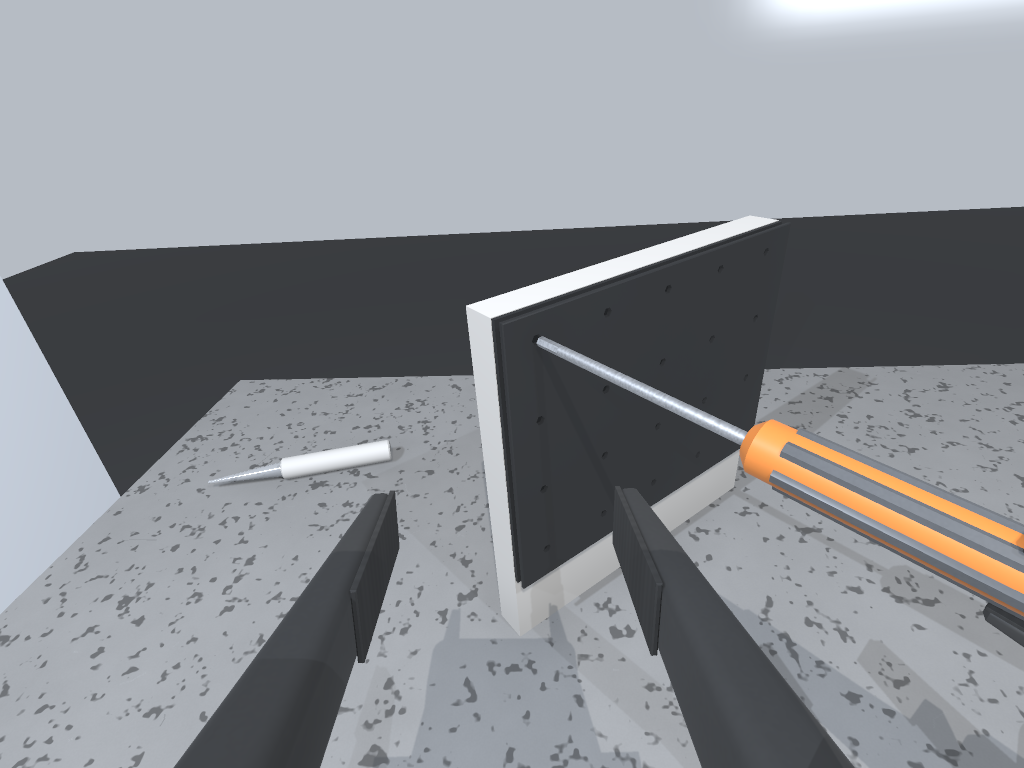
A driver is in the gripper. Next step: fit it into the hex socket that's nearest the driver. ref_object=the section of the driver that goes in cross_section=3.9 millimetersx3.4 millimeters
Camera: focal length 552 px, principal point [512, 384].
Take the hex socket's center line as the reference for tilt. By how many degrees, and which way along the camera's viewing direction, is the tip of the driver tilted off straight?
7° toward the camera
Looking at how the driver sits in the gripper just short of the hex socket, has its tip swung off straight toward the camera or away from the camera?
Its tip has swung 7° toward the camera.
